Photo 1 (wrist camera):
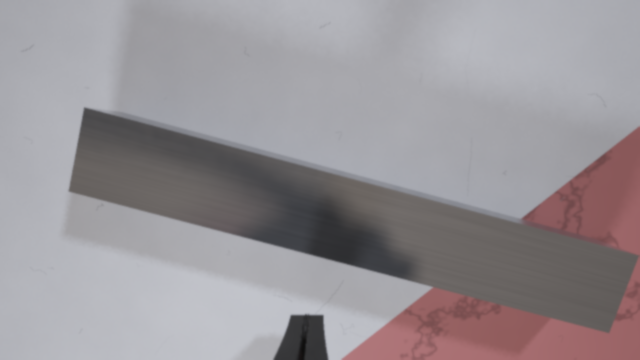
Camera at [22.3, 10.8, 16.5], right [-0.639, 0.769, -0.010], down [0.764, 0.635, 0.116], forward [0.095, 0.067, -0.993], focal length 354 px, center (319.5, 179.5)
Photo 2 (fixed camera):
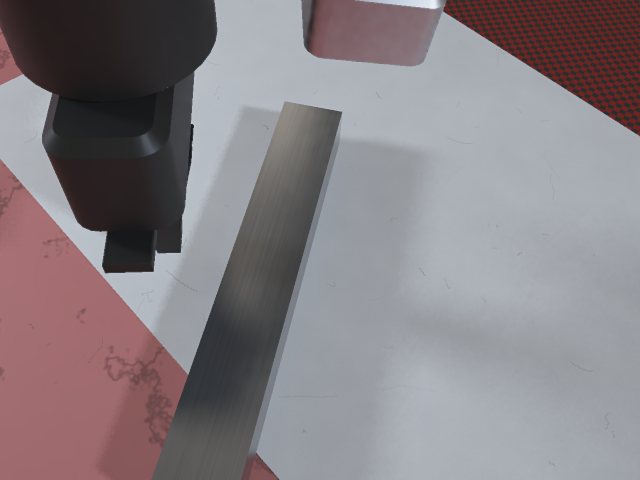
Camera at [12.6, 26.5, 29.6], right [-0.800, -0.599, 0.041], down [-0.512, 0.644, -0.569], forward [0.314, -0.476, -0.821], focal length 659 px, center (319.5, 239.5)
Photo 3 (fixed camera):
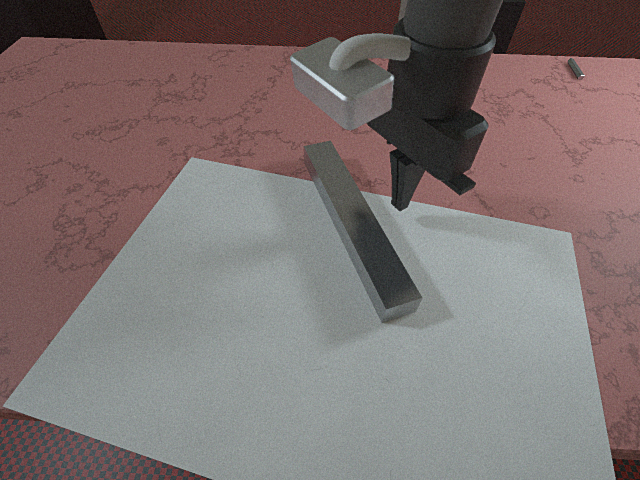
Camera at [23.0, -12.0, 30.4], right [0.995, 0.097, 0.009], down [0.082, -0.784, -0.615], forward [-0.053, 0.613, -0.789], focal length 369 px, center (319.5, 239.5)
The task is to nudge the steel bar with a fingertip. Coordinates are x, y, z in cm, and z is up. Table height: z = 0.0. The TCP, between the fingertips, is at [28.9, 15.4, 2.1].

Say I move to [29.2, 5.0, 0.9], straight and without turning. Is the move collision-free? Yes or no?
No

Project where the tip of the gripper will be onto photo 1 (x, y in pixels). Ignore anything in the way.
[124, 174]
